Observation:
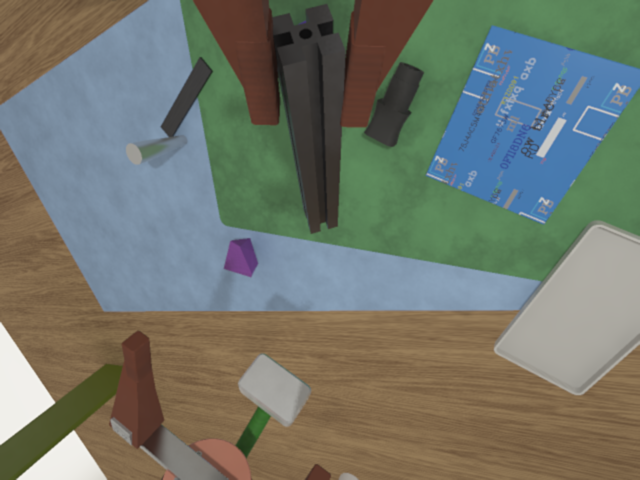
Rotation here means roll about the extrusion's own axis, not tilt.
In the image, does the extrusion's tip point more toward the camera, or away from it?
Away
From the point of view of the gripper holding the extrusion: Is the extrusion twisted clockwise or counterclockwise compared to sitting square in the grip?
Counterclockwise
